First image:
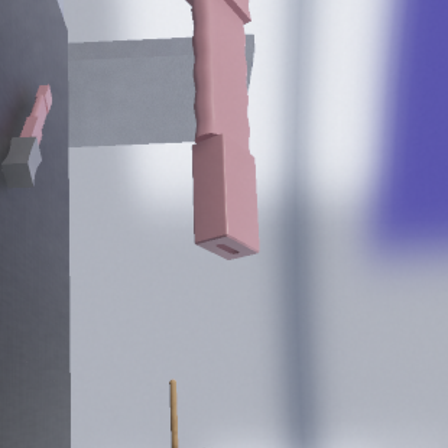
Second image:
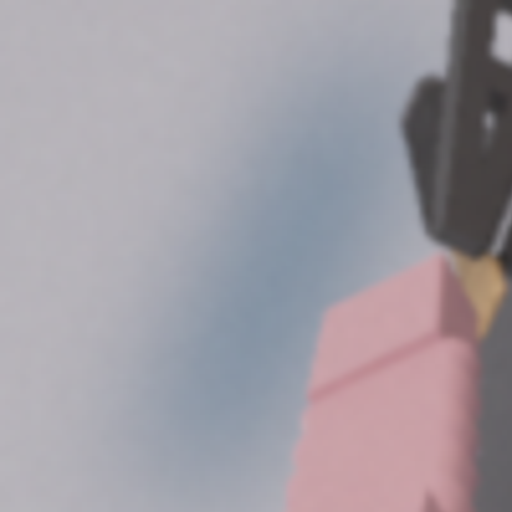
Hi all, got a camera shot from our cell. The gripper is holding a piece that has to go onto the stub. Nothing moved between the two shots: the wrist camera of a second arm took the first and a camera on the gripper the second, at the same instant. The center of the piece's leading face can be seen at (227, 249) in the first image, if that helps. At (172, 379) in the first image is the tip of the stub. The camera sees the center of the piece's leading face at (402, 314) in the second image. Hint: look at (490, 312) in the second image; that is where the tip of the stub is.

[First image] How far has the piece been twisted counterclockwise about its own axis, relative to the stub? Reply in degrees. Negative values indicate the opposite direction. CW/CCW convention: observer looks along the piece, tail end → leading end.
-36.1
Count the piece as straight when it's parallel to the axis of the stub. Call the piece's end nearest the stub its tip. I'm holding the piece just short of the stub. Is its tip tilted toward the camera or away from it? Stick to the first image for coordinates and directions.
Toward the camera.
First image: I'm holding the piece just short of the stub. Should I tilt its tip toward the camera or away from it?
Away from the camera.
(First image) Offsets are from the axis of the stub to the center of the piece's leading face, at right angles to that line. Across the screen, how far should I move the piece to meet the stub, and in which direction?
10.4 mm to the left
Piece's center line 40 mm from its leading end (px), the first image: (220, 48)
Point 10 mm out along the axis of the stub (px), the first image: (171, 322)
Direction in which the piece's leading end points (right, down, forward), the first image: [0.02, 0.98, -0.20]
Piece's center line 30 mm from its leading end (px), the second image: (383, 458)
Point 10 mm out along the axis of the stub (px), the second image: (498, 337)
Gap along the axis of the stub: 22.7 mm
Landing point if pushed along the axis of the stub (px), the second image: (395, 261)
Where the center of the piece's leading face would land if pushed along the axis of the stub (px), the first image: (232, 378)
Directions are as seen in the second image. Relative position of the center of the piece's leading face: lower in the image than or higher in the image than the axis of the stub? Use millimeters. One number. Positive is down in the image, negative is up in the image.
-4.9
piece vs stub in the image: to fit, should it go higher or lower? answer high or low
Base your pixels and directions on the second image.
low
